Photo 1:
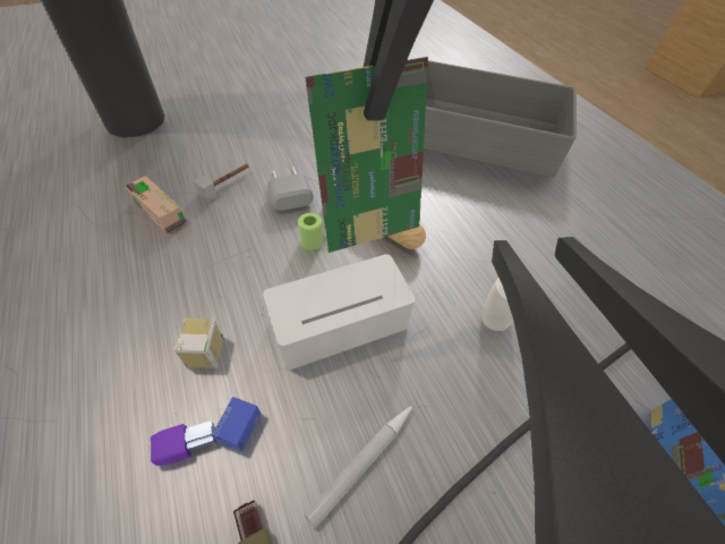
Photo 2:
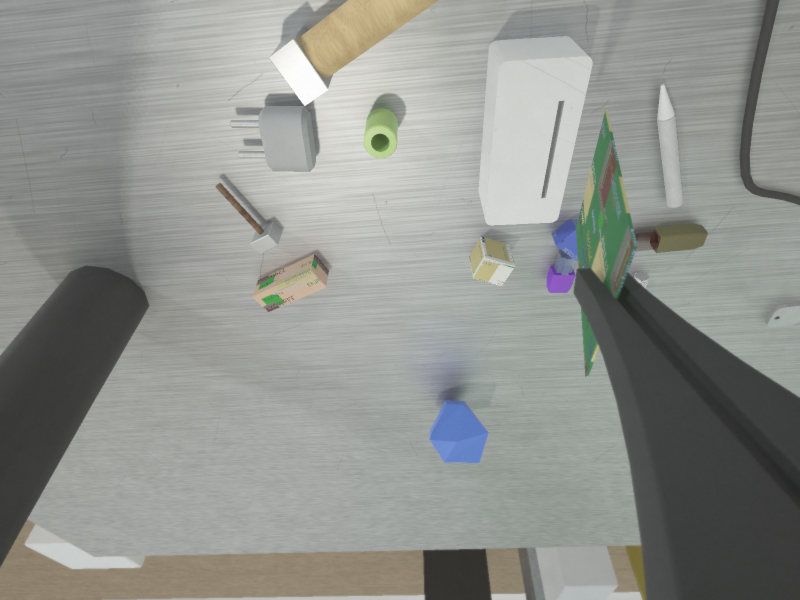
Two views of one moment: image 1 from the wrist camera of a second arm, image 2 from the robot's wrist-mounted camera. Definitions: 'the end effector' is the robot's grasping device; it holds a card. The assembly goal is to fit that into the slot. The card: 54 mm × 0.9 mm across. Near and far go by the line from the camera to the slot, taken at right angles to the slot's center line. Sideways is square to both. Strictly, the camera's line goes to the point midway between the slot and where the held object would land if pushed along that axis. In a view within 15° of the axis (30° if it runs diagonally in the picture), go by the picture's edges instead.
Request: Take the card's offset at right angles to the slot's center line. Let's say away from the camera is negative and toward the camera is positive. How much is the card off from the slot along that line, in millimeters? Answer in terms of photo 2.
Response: +16.1 mm
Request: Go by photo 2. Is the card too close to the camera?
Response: Yes.
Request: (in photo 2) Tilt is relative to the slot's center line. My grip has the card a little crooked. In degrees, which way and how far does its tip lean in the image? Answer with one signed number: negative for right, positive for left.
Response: -10.9°
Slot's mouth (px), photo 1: (343, 309)
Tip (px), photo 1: (375, 239)
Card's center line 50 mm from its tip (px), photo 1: (372, 151)
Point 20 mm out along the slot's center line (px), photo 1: (343, 292)
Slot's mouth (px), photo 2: (551, 153)
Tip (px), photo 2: (590, 175)
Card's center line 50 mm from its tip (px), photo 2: (598, 246)
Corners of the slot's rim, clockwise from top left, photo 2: (558, 100), (564, 100), (545, 198), (540, 198)
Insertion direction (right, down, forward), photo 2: [0.01, -0.69, 0.72]
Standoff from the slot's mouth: 59.2 mm
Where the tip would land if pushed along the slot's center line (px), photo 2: (555, 119)
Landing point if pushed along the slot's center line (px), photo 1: (369, 299)
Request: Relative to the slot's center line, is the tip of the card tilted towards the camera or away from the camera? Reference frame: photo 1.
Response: Towards
